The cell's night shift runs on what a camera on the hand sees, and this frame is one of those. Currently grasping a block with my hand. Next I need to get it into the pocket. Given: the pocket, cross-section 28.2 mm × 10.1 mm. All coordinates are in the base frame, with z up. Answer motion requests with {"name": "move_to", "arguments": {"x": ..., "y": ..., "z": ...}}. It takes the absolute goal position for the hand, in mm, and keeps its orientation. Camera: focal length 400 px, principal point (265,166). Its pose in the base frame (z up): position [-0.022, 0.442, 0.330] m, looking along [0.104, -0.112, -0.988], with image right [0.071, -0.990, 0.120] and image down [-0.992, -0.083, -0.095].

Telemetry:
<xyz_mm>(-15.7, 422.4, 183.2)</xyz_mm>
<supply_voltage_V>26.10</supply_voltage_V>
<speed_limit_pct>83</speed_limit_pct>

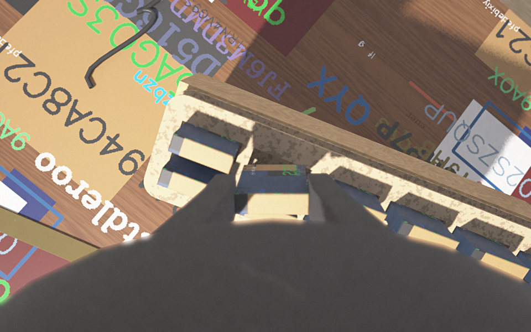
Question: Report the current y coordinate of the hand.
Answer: 422.4 mm
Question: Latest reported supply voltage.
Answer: 26.10 V
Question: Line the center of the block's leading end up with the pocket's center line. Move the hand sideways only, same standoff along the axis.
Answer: {"name": "move_to", "arguments": {"x": -16.4, "y": 420.2, "z": 183.2}}
